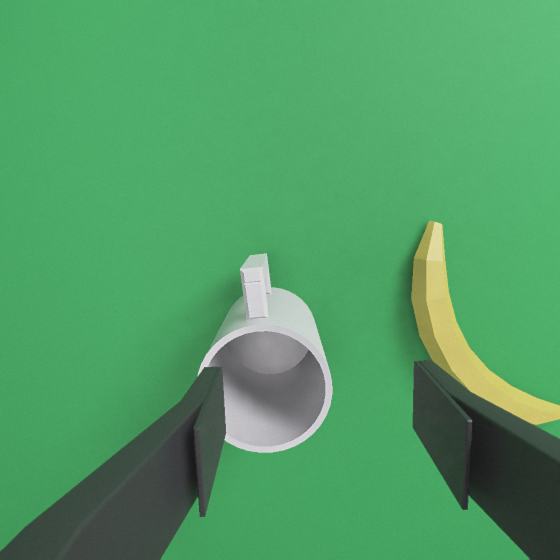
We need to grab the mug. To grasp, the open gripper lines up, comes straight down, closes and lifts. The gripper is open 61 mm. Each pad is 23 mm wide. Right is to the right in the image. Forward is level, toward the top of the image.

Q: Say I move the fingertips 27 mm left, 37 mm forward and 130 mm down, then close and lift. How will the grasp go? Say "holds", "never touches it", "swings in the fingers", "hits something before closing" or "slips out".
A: holds

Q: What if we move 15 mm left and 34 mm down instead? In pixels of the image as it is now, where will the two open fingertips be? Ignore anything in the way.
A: (197, 362) and (348, 357)

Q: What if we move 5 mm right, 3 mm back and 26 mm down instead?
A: (245, 376) and (403, 372)
